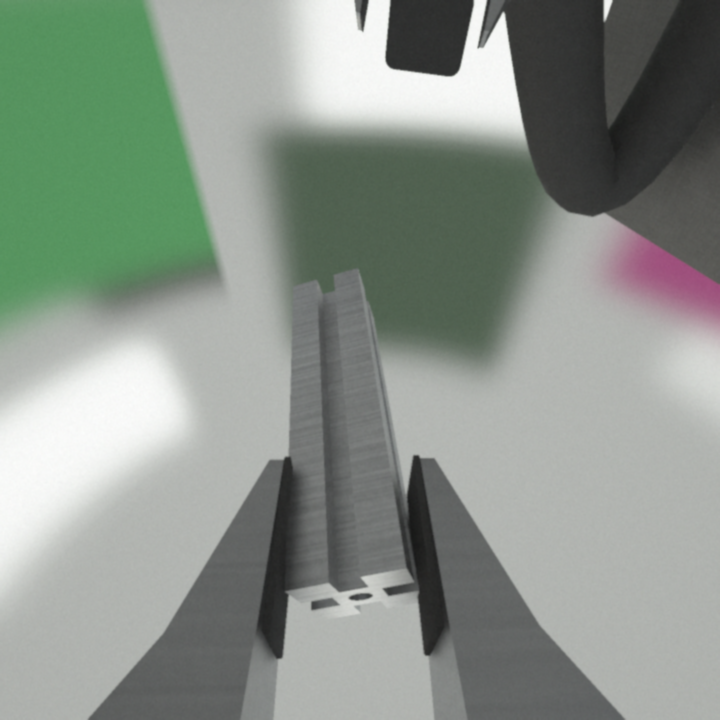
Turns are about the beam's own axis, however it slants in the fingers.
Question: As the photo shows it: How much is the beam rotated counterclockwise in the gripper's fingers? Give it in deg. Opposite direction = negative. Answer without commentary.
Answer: 15
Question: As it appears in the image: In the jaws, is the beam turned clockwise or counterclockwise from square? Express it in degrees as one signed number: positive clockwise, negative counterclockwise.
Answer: -15
